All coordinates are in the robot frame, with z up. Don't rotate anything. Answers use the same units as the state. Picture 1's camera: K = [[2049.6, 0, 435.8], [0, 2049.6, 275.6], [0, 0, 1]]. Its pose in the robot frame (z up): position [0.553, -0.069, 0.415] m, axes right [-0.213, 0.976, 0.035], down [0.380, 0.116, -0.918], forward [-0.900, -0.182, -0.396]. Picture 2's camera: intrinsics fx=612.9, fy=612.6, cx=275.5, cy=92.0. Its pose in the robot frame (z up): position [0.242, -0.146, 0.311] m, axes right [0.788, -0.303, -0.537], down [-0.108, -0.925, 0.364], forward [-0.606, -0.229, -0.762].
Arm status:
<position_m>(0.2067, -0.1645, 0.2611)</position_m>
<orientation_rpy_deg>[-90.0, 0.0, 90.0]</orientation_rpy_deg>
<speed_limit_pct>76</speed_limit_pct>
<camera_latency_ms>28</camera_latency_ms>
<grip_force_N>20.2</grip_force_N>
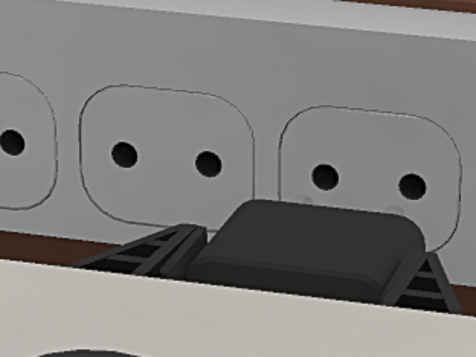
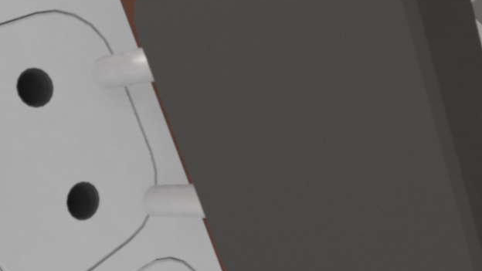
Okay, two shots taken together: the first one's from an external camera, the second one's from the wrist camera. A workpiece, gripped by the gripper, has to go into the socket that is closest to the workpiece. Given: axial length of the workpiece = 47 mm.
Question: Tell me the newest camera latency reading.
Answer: 28 ms
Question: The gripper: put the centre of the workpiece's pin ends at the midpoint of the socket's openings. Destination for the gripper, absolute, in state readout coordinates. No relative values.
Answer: (0.1904, -0.1645, 0.2610)
